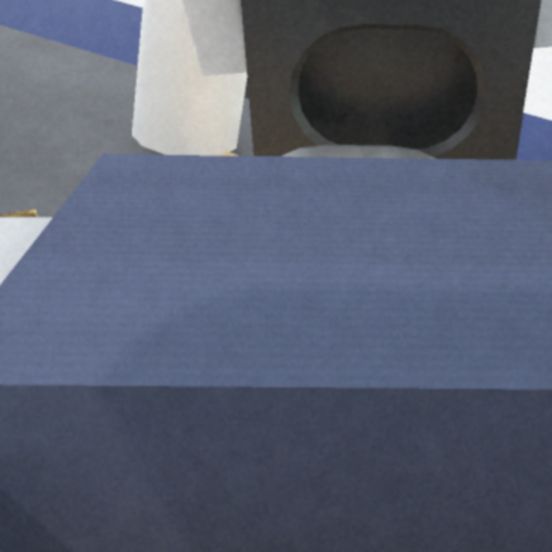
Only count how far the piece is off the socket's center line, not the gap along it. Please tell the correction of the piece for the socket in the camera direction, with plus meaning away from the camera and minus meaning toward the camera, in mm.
-2.7 mm

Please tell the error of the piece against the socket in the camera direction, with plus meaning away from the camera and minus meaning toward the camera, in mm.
+2.7 mm

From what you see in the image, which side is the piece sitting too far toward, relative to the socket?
The left

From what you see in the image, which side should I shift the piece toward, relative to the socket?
The right

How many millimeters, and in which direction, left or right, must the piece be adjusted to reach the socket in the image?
4.0 mm, right
